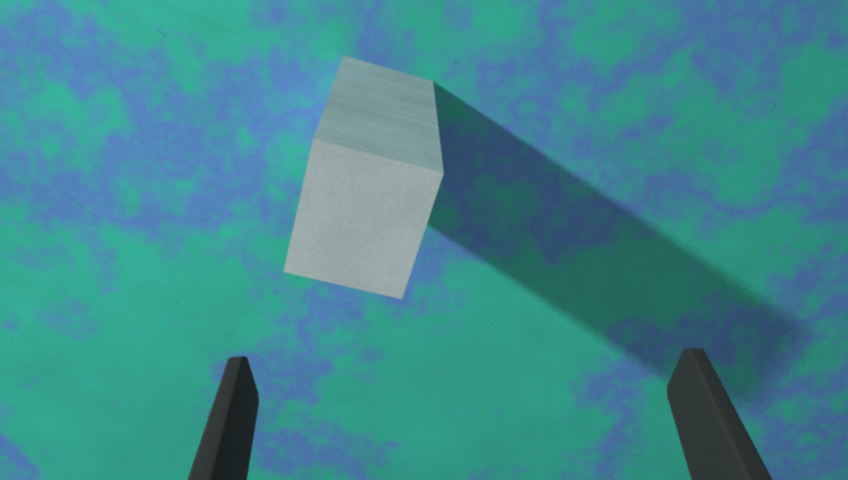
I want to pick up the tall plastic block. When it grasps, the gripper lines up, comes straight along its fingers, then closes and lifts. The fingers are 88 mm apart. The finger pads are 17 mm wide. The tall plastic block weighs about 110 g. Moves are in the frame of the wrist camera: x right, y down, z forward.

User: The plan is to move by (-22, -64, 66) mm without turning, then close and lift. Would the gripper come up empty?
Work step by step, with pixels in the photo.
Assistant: Open fingertips: (237, 124) and (523, 120)
Their height above the table: 46 mm
Way in: clear.
The fingers overlap it by 44 mm from their tips.
Width at the pads: 40 mm
Once gripped, the pads press on it head-on.
Weight: about 110 g
Center of mass: (369, 162)
The pads can hold that.
Answer: No.
